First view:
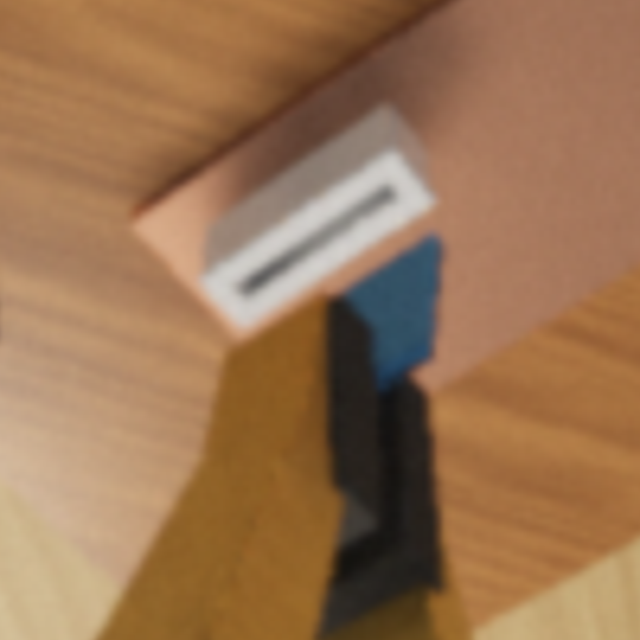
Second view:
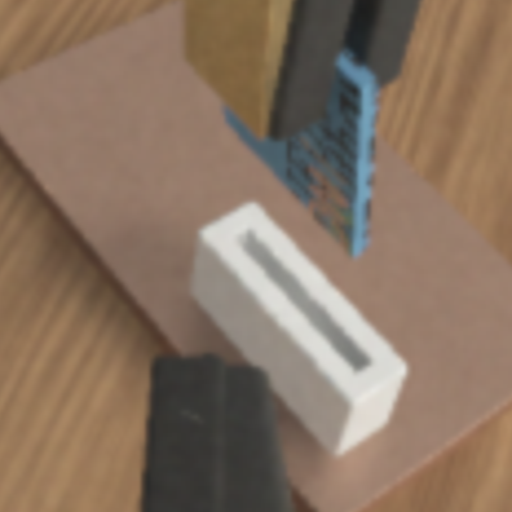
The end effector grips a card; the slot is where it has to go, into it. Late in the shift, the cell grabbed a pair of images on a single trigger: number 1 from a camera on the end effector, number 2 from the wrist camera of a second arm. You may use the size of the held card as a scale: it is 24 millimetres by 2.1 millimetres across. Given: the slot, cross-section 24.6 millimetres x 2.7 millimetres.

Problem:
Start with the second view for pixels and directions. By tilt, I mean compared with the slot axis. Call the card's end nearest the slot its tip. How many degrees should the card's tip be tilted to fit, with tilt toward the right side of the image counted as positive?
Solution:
-7°
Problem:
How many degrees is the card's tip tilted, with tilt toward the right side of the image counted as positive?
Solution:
7°
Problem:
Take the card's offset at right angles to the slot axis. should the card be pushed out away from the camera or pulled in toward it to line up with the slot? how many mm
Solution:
pulled in toward the camera, 3.7 mm
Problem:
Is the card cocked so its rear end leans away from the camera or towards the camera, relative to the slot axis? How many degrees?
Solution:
8° towards
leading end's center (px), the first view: (355, 290)
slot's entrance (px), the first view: (315, 241)
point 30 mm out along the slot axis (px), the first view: (318, 373)
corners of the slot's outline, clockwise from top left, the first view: (233, 285), (388, 182), (400, 197), (246, 299)
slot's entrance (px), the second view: (300, 297)
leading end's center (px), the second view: (293, 184)
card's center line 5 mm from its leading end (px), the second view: (293, 160)
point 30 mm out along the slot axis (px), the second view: (338, 140)
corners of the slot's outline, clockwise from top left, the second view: (232, 236), (248, 227), (372, 361), (356, 372)
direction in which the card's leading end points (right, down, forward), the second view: [0.05, 0.56, 0.83]
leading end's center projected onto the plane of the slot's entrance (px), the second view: (276, 267)
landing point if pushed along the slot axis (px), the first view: (350, 221)
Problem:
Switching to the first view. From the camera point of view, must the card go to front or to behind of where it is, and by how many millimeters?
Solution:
To behind, 2.7 mm
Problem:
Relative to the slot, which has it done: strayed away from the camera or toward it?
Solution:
toward
